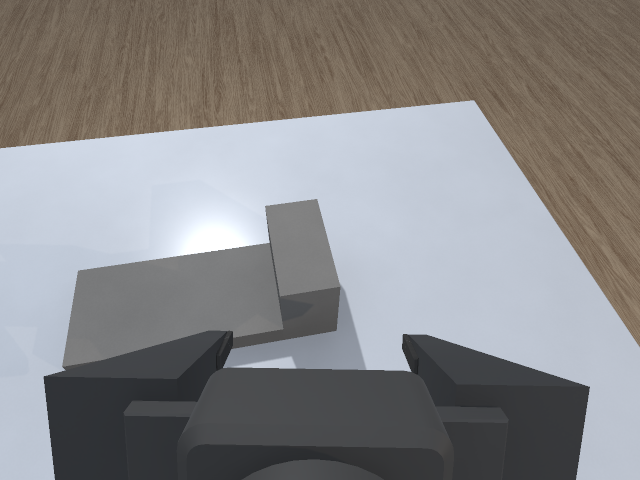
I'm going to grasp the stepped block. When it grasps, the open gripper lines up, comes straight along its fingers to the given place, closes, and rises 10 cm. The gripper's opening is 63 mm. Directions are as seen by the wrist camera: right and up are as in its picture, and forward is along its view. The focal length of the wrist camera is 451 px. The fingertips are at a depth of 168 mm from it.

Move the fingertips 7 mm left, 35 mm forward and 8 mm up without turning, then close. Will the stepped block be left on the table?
No
